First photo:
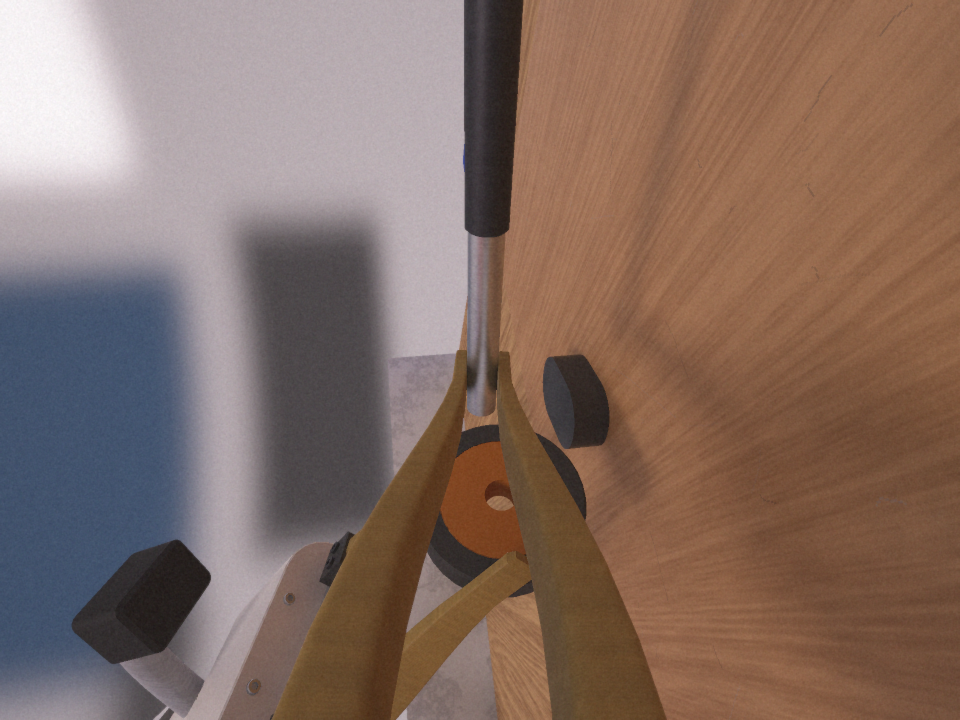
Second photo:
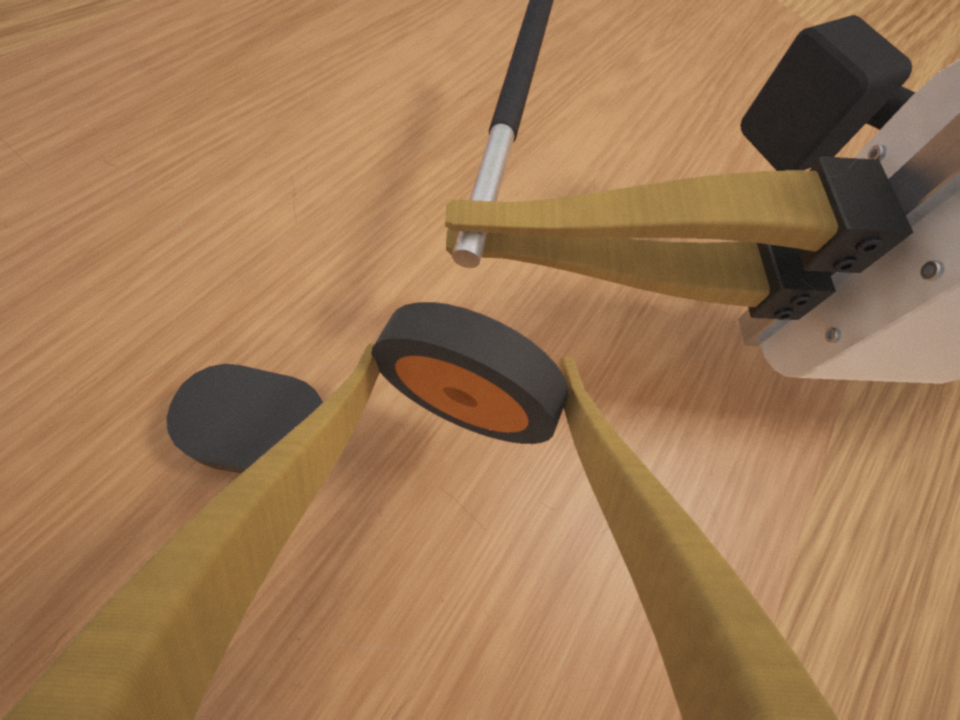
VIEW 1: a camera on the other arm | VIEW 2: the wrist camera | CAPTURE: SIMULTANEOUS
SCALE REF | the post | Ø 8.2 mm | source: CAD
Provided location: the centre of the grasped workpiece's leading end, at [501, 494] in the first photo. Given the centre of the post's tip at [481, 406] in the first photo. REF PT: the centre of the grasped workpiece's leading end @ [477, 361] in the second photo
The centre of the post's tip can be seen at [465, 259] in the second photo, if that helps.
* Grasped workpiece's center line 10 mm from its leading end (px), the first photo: [499, 508]
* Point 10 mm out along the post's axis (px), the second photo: [457, 287]
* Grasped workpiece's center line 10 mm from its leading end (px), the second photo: [462, 392]
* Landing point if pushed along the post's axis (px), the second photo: [497, 280]
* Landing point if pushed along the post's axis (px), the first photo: [506, 432]
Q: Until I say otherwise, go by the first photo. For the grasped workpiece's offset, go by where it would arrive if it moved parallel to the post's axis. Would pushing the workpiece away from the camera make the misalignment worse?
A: No
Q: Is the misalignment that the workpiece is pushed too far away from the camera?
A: No
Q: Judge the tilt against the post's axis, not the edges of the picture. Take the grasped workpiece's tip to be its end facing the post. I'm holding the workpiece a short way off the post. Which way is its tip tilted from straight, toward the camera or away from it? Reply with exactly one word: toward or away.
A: toward
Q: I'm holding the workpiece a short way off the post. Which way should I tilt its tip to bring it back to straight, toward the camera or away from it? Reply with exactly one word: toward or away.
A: away
